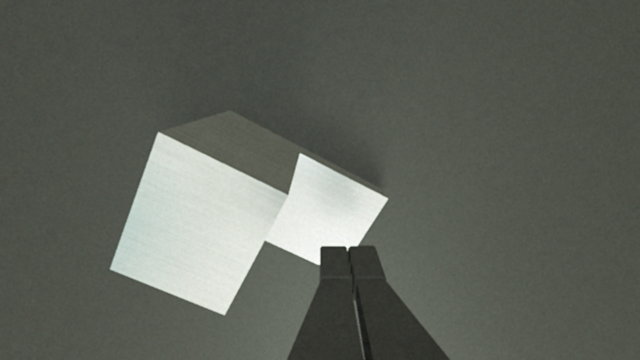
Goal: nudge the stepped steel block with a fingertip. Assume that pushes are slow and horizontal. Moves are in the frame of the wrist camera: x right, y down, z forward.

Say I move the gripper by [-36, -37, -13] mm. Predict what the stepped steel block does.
It slides, and turns counterclockwise by about 35° (seen from above).
